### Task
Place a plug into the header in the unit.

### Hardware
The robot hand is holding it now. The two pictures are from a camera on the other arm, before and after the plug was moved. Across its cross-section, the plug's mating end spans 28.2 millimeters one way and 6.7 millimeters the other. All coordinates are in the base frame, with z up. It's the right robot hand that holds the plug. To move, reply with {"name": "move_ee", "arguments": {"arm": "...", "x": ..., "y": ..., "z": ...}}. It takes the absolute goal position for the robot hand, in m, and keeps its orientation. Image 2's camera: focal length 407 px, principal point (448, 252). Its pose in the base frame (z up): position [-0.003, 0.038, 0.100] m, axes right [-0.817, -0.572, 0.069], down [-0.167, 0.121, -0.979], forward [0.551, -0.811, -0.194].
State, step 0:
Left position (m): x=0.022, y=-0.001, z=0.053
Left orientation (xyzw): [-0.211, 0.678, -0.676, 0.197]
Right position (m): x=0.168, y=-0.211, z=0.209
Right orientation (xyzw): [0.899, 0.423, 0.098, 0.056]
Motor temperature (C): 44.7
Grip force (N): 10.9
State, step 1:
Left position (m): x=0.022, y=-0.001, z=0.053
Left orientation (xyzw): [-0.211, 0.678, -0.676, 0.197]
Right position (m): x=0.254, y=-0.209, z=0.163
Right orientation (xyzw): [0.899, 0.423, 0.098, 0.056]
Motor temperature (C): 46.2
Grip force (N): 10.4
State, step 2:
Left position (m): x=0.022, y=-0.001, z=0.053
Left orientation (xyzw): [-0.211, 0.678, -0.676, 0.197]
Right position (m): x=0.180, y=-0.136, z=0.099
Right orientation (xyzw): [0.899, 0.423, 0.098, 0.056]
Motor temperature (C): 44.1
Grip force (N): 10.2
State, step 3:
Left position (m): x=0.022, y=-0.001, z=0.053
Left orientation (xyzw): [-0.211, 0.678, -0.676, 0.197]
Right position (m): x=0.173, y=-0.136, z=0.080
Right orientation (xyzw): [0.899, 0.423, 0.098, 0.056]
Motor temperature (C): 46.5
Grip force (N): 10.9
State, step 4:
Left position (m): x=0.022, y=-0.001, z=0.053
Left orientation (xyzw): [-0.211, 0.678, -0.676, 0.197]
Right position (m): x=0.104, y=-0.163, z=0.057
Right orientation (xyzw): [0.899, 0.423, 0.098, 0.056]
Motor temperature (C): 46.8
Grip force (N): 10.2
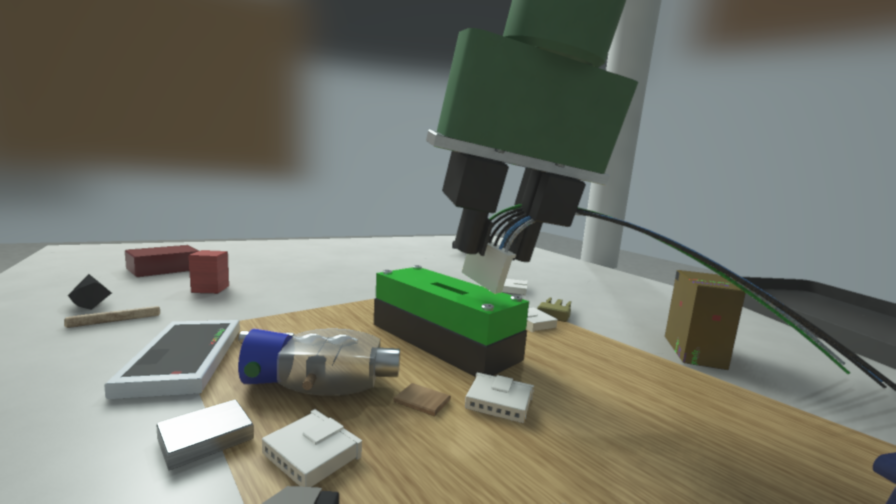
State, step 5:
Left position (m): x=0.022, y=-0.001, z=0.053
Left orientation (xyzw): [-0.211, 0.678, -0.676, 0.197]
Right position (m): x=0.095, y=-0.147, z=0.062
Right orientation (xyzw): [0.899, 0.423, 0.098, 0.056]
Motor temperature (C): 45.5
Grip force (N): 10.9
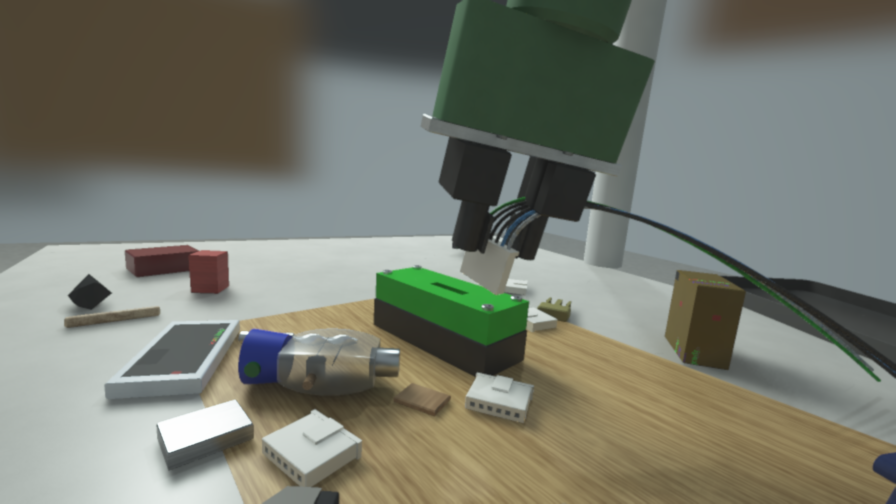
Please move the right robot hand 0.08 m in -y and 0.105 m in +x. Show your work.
Now at x=0.095, y=-0.147, z=0.062
Move by x=0.105, y=-0.080, z=0.000
x: 0.095 + 0.105 = 0.200
y: -0.147 - 0.080 = -0.227
z: 0.062 + 0.000 = 0.062
Final answer: {"name": "move_ee", "arguments": {"arm": "right", "x": 0.200, "y": -0.227, "z": 0.062}}
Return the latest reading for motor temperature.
45.5 C
